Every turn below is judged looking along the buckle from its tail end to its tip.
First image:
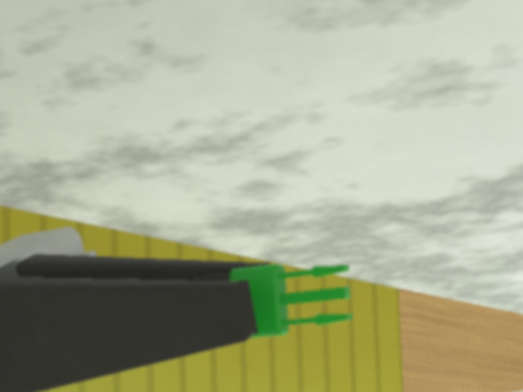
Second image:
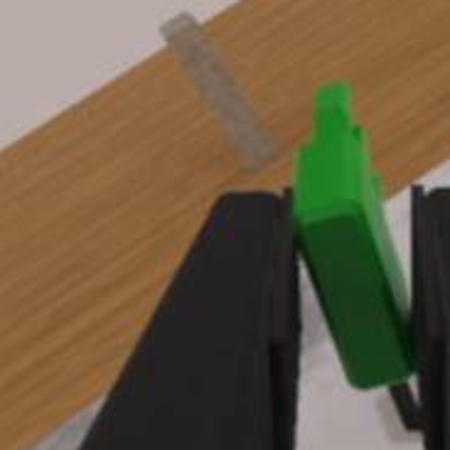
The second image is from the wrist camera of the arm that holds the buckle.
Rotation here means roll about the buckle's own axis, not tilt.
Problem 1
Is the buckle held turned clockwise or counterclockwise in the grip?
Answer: Counterclockwise
